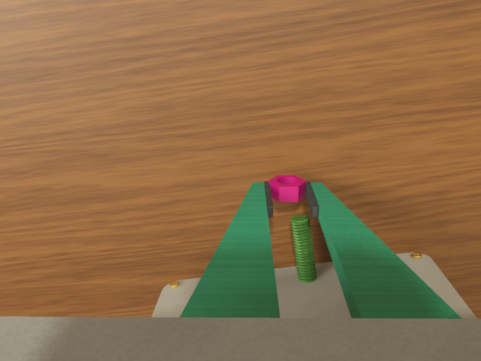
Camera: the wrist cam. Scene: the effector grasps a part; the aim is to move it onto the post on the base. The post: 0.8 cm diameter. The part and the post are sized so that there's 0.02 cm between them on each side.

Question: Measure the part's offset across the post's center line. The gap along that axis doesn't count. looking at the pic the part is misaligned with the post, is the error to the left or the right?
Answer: to the left
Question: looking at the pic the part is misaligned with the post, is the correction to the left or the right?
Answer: to the right
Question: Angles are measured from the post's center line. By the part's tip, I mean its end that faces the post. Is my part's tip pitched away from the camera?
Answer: Yes.
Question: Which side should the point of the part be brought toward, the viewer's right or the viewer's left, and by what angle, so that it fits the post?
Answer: The viewer's right, 9°
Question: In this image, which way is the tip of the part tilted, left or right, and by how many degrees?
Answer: Left, 9 degrees
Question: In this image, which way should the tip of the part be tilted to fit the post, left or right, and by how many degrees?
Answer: Right, 9 degrees
